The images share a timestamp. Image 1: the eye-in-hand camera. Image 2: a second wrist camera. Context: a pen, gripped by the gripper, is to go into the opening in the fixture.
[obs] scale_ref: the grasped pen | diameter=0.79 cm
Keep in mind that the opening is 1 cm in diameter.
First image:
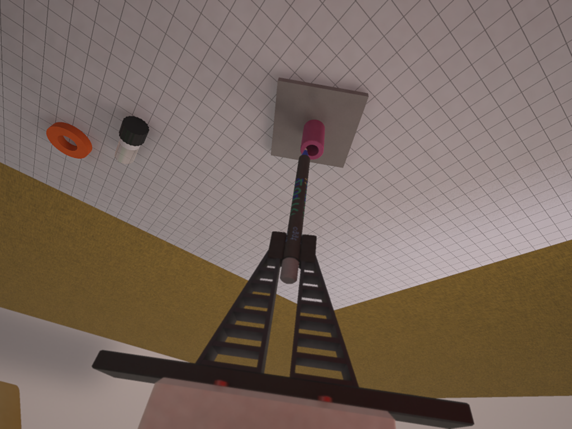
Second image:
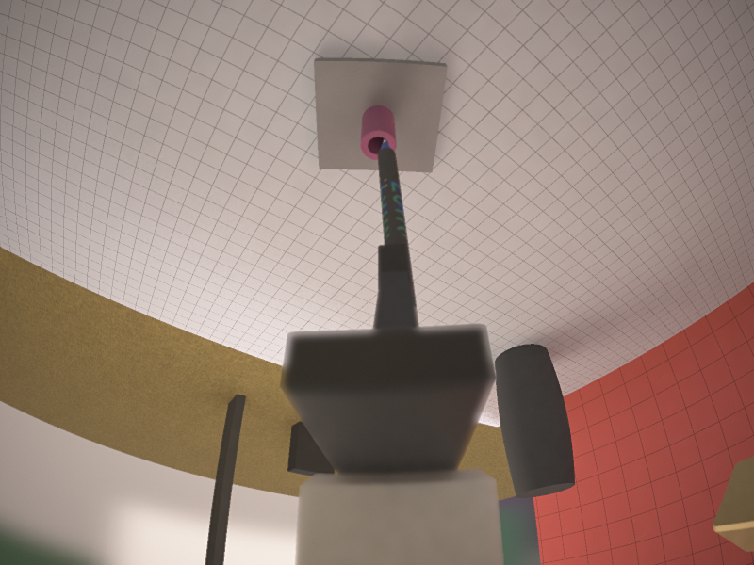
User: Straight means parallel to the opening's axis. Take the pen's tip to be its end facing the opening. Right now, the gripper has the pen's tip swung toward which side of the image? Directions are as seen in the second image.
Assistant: Left
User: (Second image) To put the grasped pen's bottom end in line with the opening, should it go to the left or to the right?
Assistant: Left
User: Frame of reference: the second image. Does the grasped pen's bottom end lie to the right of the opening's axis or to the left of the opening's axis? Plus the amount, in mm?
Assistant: Right, 3.1 mm
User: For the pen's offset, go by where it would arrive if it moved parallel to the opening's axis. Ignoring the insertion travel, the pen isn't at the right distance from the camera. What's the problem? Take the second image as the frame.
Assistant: It's too close to the camera.
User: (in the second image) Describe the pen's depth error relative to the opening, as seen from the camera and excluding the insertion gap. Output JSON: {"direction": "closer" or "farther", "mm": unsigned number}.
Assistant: {"direction": "closer", "mm": 4.6}
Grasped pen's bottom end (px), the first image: [305, 148]
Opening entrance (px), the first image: [311, 150]
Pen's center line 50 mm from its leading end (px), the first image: [299, 195]
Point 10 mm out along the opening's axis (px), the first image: [311, 158]
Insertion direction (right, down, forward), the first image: [0.13, -0.75, 0.65]
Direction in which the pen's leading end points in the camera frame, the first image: [0.12, -0.72, 0.68]
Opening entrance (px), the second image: [378, 145]
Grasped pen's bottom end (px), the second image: [384, 140]
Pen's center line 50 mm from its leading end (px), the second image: [392, 206]
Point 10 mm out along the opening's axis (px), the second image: [378, 156]
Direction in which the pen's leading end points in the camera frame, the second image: [-0.04, -0.76, 0.65]
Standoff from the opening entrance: 3.0 mm
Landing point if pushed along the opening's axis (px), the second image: [384, 137]
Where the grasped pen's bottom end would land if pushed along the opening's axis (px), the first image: [306, 146]
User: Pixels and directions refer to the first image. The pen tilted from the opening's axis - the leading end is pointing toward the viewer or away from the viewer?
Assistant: Away
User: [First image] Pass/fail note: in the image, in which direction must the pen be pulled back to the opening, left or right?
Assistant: Right
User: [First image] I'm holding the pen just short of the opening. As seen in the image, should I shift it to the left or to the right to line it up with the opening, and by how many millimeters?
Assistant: To the right, 4.5 mm
